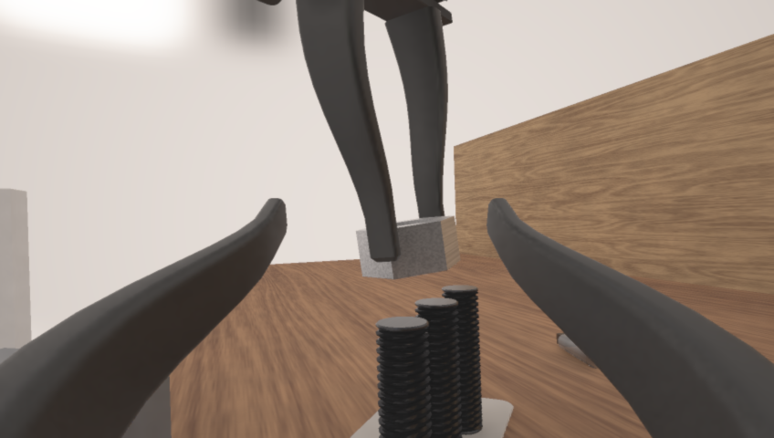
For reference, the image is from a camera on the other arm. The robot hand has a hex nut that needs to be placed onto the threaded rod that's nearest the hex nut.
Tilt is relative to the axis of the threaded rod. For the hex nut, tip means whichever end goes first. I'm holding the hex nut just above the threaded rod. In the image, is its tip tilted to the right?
Yes

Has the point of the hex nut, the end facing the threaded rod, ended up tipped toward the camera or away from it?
Away from it

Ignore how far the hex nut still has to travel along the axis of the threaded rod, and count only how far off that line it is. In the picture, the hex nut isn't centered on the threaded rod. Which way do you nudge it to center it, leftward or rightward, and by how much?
Leftward, 5.2 mm

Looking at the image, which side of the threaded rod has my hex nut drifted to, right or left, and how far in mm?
Right, 5.2 mm

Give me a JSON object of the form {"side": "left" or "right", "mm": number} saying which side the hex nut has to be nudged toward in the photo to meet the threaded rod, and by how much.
{"side": "left", "mm": 5.2}
